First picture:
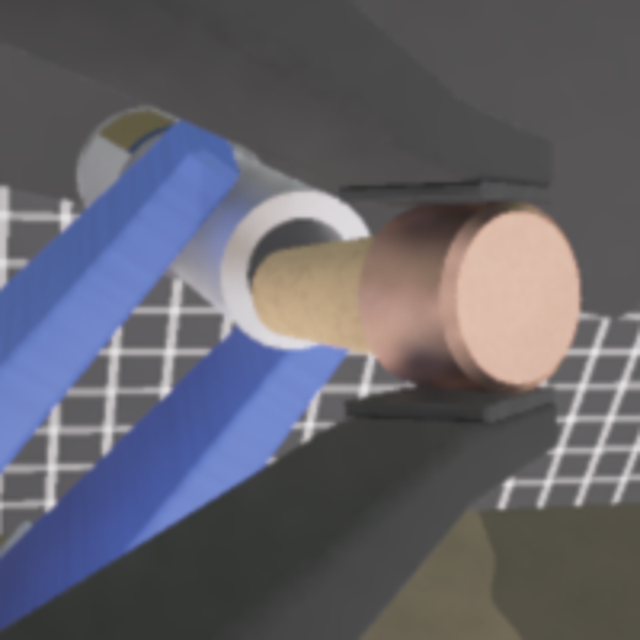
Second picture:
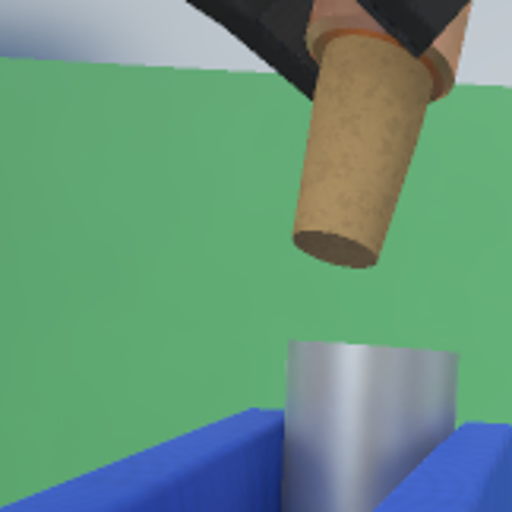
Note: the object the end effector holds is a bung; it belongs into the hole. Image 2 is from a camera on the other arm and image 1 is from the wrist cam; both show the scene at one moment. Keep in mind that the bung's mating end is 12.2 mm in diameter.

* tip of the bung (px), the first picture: (288,292)
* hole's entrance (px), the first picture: (300,271)
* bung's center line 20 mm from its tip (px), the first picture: (405,295)
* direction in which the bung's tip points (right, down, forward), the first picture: [-0.70, 0.01, 0.71]
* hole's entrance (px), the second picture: (375,346)
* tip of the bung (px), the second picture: (335,250)
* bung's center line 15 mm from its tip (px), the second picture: (364,129)
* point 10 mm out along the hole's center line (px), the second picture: (379,258)
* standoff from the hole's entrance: 10.3 mm
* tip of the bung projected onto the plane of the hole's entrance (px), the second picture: (331,343)
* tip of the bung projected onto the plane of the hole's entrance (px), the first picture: (258,272)
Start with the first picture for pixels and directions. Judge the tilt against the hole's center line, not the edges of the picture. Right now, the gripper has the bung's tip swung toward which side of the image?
Left
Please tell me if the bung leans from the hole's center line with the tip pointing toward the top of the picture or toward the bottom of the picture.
down
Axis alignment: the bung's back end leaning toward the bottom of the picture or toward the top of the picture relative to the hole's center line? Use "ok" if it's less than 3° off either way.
up
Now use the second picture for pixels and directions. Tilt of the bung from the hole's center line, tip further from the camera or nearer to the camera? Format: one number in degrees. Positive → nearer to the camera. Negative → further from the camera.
15.9
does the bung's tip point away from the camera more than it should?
no
